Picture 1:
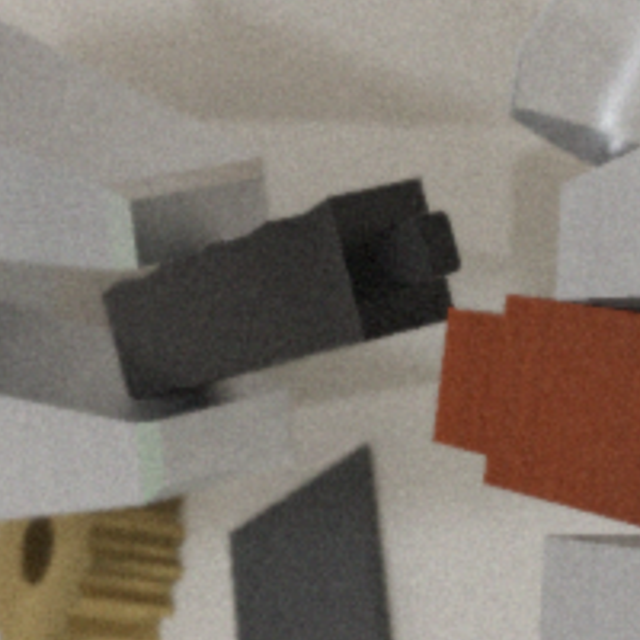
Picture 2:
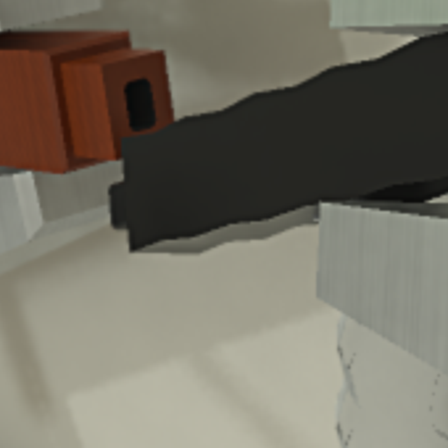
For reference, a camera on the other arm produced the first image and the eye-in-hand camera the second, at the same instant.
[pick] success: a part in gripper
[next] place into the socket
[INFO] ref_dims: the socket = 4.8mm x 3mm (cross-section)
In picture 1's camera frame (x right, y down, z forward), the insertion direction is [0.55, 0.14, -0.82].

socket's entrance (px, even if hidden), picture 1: (482, 377)
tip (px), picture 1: (440, 243)
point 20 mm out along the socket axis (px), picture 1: (315, 342)
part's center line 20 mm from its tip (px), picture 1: (294, 290)
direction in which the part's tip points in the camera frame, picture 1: [0.48, -0.11, -0.87]
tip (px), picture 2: (120, 207)
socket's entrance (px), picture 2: (140, 105)
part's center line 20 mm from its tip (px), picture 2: (265, 166)
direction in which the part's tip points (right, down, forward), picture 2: [-0.56, 0.22, 0.80]
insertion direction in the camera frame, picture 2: [-0.54, -0.04, 0.84]
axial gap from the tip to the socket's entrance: 0.7 mm
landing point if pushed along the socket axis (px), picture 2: (116, 206)
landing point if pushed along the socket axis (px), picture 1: (446, 243)

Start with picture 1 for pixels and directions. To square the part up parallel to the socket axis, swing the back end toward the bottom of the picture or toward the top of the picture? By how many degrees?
14° up

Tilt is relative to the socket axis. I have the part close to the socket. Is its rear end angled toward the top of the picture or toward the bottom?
Bottom

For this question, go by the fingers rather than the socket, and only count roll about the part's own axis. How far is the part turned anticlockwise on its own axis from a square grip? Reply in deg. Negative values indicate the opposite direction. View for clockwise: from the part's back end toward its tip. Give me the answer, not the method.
-1

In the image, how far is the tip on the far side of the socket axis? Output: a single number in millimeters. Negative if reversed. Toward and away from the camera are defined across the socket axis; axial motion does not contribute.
-4.8

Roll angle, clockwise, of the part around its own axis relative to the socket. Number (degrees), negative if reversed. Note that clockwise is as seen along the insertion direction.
16

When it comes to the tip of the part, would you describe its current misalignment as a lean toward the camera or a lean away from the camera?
Toward

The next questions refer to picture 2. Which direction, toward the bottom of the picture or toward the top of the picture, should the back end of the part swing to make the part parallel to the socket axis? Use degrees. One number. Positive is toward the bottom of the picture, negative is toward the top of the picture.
15

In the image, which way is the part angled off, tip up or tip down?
Tip down
